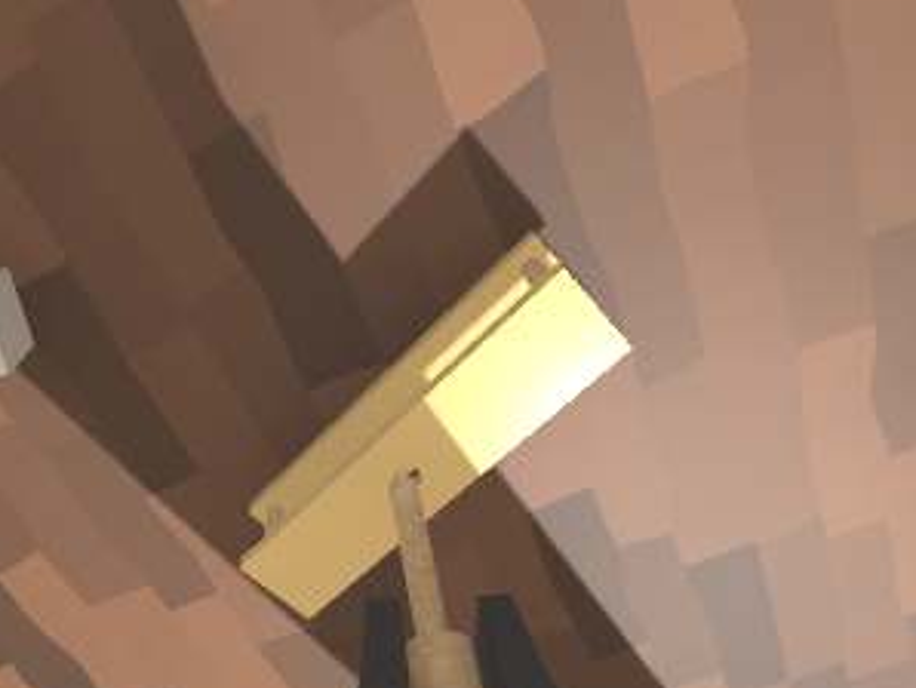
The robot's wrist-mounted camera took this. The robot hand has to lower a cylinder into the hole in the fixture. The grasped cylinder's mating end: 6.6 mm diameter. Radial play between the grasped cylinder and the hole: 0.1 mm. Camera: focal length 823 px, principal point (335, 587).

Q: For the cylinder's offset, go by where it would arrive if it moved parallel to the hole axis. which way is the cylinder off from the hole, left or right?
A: left

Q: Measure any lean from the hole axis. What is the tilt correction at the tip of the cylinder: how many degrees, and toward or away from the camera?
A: 19.3° away from the camera

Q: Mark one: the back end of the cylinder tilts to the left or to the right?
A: right

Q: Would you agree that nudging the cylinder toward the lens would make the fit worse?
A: Yes
